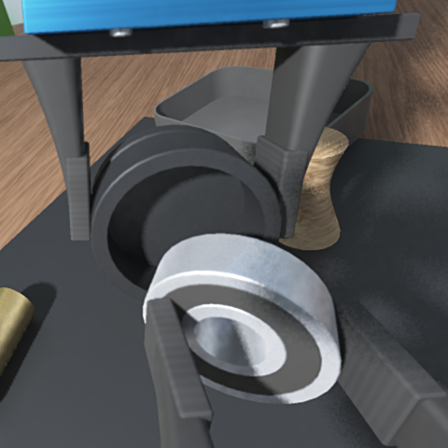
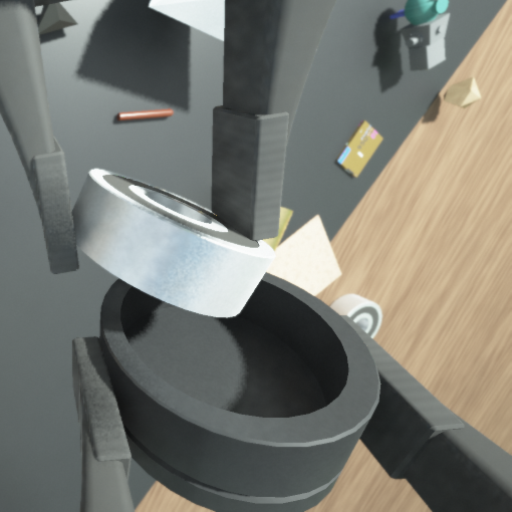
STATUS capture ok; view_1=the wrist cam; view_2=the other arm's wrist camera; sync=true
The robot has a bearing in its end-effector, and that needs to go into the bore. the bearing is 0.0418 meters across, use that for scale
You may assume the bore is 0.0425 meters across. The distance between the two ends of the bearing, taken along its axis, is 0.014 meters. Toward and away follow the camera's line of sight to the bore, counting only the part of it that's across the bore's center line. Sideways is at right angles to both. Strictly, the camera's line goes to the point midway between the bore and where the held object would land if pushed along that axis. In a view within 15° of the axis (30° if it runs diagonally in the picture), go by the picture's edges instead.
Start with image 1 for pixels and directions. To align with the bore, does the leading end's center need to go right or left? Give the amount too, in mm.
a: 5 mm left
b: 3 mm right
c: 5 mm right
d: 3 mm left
a
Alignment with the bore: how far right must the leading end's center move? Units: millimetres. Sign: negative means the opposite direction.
-5
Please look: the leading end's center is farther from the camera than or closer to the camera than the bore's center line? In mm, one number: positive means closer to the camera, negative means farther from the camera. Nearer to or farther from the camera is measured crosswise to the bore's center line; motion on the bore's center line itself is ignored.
-17
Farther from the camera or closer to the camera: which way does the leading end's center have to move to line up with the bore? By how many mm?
closer, 17 mm
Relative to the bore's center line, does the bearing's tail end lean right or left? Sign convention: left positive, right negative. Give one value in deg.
25
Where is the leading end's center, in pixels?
[235, 298]
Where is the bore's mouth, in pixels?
[184, 236]
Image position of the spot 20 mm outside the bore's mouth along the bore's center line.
[205, 287]
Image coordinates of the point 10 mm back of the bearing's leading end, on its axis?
[231, 329]
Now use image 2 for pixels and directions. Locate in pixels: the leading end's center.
[149, 258]
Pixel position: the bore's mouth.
[222, 324]
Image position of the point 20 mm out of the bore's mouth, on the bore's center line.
[240, 244]
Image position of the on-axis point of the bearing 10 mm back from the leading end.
[169, 220]
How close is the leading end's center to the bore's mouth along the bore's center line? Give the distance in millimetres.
9 mm
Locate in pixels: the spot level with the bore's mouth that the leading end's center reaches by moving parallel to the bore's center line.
[146, 289]
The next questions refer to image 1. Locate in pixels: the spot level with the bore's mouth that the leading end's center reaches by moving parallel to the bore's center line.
[223, 274]
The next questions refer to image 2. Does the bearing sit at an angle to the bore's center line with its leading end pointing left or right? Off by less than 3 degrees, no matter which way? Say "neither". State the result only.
left
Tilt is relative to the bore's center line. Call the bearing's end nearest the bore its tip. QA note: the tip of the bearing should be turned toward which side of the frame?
Right
